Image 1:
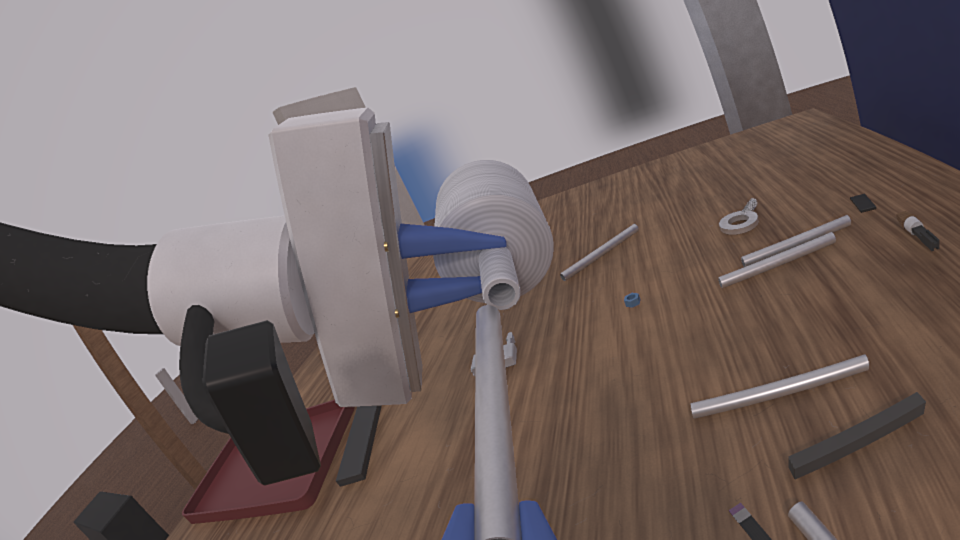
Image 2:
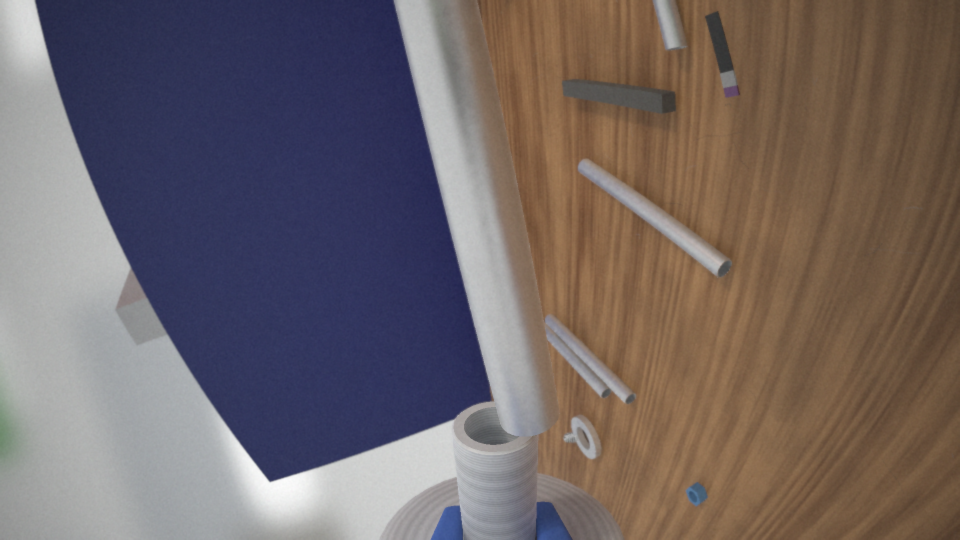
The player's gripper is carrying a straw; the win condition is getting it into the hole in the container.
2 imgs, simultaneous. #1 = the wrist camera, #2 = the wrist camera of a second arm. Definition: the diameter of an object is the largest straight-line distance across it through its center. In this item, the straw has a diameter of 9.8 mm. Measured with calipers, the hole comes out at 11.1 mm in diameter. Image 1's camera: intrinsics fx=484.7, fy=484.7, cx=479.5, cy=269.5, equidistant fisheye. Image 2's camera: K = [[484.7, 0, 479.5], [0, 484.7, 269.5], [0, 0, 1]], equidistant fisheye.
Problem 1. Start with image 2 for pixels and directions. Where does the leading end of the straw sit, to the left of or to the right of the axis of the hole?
right

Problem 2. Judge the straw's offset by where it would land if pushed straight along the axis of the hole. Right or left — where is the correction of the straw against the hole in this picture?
Left

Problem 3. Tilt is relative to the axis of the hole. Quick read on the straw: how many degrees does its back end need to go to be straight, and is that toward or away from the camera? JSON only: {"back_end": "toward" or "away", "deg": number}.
{"back_end": "away", "deg": 3}

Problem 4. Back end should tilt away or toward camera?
away

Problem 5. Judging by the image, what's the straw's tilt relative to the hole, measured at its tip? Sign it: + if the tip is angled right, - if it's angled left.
9°

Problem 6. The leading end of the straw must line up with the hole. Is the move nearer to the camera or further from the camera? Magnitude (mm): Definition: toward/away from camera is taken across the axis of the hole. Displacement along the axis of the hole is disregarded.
6.1 mm further

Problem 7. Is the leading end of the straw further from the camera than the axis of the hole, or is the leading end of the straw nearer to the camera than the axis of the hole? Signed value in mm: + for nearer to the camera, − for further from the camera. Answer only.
6.1
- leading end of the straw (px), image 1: [488, 316]
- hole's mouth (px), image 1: [501, 294]
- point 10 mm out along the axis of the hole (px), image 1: [504, 308]
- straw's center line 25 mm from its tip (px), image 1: [489, 345]
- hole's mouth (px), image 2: [494, 424]
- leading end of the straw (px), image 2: [529, 415]
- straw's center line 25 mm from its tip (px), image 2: [498, 276]
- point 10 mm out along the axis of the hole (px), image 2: [492, 378]
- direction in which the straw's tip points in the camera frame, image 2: [0.22, 0.90, 0.37]
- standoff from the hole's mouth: 6.5 mm
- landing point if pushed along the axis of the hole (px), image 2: [529, 445]
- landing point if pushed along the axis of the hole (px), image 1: [486, 307]
